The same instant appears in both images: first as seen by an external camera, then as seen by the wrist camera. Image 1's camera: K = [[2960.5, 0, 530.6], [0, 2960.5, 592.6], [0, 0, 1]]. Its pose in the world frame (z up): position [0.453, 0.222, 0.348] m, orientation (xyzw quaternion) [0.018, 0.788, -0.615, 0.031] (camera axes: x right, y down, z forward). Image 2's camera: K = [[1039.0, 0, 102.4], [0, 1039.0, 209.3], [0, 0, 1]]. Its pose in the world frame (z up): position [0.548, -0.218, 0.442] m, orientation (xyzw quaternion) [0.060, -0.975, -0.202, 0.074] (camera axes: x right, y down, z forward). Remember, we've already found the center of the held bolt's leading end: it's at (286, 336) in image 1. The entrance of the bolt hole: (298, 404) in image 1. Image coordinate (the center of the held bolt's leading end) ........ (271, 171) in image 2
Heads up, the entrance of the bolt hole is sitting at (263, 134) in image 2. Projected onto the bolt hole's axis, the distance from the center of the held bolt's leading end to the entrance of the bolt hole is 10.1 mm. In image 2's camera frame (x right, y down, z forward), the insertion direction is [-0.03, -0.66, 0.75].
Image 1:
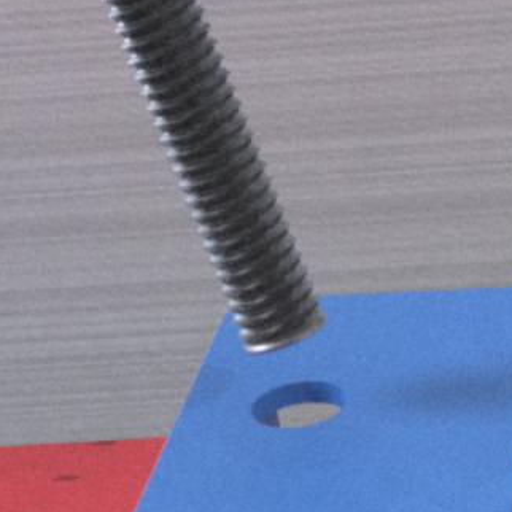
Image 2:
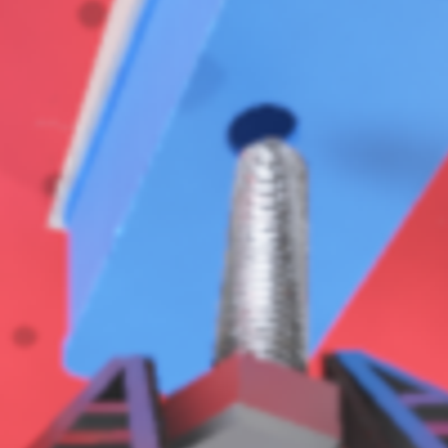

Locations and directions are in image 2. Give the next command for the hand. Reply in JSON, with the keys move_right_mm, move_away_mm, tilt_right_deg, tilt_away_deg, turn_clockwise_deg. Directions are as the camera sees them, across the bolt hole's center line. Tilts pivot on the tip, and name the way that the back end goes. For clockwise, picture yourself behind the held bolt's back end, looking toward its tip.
{"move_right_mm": 0.0, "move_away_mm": 0.1, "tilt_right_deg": 7, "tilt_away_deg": 14, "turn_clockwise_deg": 0}
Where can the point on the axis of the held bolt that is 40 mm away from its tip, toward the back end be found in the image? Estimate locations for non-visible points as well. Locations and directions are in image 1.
(171, 50)
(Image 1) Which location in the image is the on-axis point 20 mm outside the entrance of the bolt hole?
(274, 268)
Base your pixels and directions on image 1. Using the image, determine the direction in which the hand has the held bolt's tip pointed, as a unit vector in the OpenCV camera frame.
[0.33, 0.87, 0.35]
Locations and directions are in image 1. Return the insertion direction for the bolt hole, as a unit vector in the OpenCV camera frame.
[0.11, 0.84, 0.52]
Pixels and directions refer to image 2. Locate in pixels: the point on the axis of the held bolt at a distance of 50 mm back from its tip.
(260, 356)
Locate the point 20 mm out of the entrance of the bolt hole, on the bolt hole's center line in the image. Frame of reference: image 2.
(281, 211)
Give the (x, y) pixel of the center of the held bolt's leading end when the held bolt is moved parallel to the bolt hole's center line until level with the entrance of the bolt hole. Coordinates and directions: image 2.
(263, 134)
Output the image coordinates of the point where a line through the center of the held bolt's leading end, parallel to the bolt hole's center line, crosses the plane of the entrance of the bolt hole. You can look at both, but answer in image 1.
(298, 404)
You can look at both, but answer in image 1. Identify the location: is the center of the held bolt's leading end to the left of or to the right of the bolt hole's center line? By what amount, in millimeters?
0.0 mm
